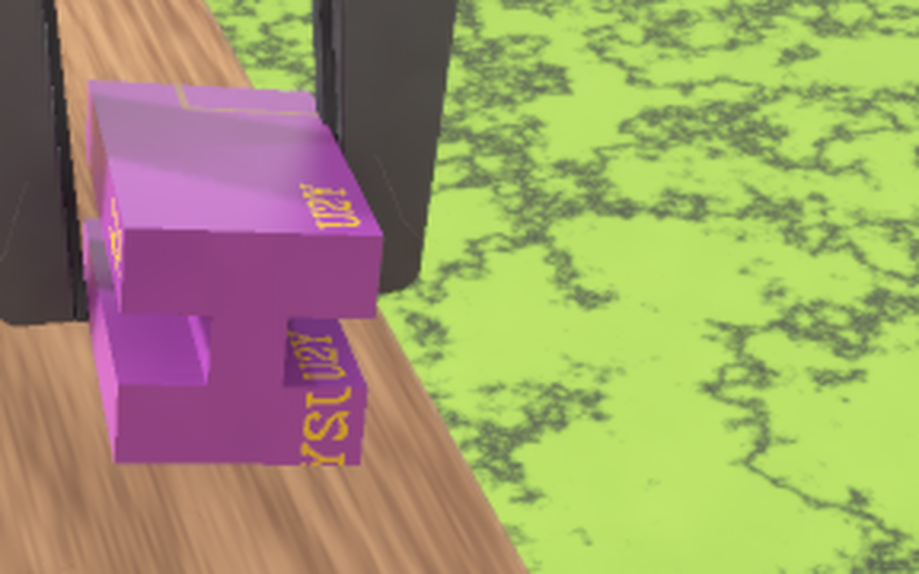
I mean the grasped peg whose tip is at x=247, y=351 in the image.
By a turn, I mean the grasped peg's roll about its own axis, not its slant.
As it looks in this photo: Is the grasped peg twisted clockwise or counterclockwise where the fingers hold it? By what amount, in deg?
Clockwise, 7°
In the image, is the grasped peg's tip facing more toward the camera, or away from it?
Toward
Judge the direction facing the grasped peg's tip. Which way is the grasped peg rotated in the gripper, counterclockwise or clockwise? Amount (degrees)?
Clockwise, 7°
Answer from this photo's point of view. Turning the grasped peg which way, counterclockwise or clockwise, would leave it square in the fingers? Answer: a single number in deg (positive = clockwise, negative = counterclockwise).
-7
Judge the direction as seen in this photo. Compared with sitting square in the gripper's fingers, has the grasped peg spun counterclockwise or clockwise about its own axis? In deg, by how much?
Clockwise, 7°
